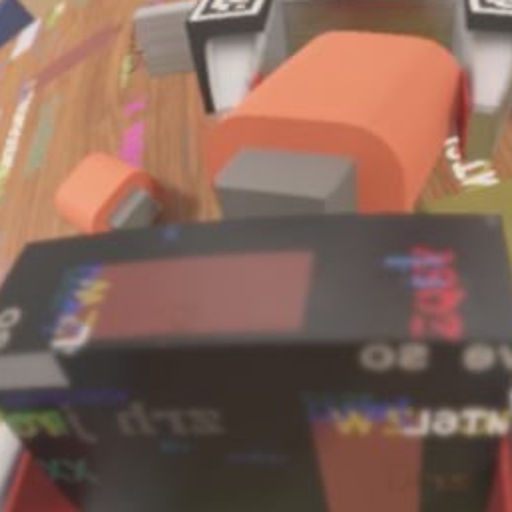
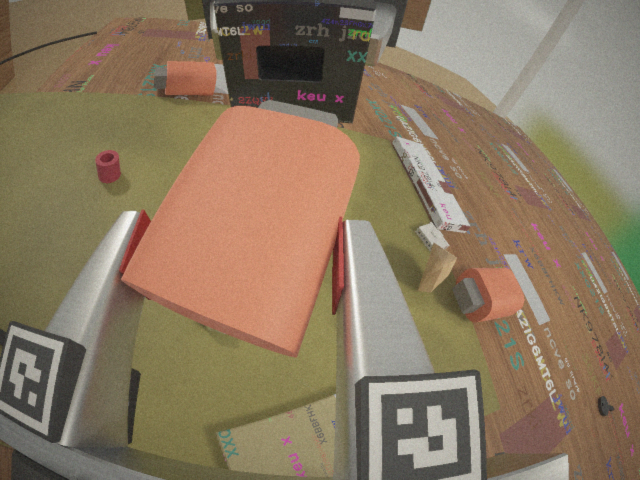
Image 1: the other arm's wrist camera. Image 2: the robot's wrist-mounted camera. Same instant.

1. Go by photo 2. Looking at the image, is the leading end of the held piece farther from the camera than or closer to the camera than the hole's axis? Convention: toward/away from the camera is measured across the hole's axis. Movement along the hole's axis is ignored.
closer

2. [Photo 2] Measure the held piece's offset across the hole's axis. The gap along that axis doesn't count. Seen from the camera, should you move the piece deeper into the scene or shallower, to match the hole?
Deeper

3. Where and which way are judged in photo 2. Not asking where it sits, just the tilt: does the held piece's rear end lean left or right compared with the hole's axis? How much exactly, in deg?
left, 16°

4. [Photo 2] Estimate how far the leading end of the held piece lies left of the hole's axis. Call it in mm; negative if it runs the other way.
-5.5

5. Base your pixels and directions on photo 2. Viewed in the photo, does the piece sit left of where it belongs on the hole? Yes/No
No

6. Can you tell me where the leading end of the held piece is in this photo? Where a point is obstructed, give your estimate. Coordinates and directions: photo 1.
(272, 222)

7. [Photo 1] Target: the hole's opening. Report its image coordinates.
(284, 373)

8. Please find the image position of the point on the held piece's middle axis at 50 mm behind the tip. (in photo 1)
(376, 90)

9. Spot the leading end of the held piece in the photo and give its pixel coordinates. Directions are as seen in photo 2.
(301, 122)

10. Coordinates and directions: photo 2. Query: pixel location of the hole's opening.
(290, 64)

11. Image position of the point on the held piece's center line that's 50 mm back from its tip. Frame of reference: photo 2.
(211, 311)

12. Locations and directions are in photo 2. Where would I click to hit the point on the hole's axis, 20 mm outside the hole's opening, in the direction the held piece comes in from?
(283, 102)

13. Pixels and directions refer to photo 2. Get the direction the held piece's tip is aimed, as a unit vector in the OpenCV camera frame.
[0.30, -0.85, 0.43]

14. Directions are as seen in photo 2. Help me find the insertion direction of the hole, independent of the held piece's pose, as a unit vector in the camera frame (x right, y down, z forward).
[0.03, -0.91, 0.42]

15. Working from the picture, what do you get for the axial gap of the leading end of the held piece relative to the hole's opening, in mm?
29.0 mm

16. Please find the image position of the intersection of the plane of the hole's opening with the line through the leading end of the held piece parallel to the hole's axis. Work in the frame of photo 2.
(307, 62)

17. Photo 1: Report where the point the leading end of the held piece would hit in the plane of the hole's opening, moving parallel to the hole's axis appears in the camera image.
(235, 368)
